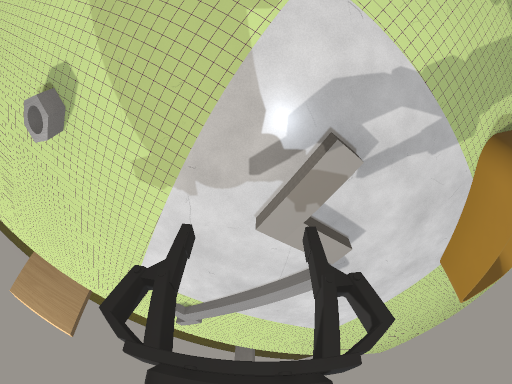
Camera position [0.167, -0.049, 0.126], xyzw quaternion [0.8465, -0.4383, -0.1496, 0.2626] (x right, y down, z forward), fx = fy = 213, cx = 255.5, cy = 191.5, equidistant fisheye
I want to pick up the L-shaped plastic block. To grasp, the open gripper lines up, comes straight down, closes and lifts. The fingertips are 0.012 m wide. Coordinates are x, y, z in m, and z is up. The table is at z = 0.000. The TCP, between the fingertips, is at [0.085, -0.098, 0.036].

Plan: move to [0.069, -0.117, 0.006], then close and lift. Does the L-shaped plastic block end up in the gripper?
No
